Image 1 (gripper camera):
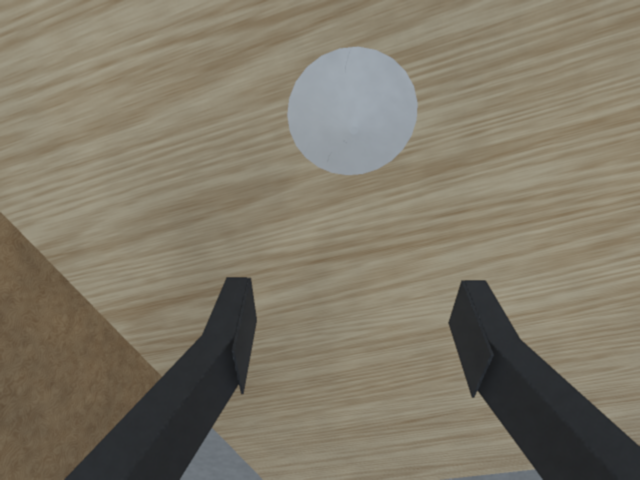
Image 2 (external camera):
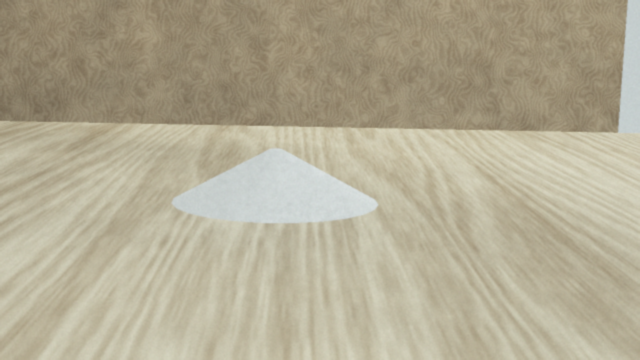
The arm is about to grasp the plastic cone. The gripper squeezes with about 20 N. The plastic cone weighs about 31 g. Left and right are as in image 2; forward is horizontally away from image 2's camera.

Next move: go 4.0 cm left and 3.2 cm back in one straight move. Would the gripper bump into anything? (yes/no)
no
